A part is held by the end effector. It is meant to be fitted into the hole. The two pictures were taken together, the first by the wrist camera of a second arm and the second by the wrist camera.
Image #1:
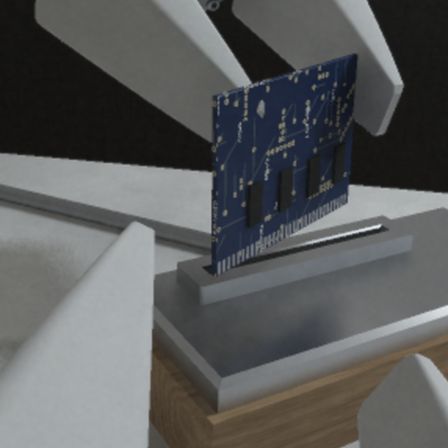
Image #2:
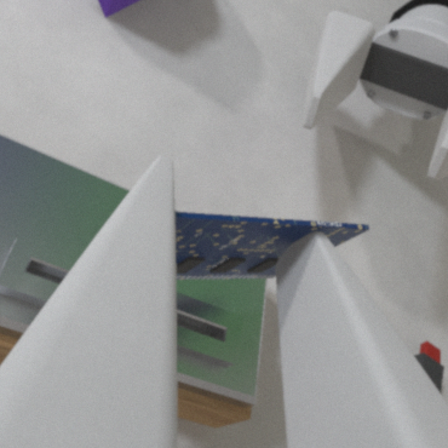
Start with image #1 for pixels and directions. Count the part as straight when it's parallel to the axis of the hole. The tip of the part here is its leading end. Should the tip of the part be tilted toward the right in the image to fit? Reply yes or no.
no
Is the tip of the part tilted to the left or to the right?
The tip is tilted to the right.
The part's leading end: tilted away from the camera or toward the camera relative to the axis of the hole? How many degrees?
Toward, 1 degree
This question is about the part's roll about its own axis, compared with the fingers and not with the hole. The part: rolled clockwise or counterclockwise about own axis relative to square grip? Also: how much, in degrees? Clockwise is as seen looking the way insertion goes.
Counterclockwise, 21 degrees
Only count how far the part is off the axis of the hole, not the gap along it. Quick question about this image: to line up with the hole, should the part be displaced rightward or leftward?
It should be displaced rightward.
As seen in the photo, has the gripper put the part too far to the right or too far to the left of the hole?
It has put it too far to the left.
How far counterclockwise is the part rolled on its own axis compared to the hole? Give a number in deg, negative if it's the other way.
21
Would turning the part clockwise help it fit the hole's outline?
Yes.
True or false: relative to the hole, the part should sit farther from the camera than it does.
True
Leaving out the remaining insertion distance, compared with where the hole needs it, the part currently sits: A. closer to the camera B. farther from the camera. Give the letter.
A
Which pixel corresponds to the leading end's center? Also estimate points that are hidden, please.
(286, 235)
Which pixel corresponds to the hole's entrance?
(302, 247)
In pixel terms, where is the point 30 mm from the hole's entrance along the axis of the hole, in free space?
(309, 157)
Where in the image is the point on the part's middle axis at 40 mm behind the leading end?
(292, 103)
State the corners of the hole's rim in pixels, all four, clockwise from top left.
(204, 267), (381, 225), (388, 229), (210, 272)
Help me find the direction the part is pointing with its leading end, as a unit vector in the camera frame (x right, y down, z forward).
[-0.04, 0.92, 0.38]
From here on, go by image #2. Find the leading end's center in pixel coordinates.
(191, 277)
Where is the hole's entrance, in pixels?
(133, 302)
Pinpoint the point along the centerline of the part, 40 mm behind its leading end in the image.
(263, 232)
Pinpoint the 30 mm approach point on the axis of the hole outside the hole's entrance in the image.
(176, 270)
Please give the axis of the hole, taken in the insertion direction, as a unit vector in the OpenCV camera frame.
[-0.53, 0.51, 0.68]
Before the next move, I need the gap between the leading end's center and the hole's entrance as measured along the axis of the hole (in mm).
11.0 mm
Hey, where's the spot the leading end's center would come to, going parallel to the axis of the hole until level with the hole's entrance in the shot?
(176, 287)
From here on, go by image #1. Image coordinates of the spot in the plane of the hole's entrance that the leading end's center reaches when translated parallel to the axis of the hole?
(283, 269)
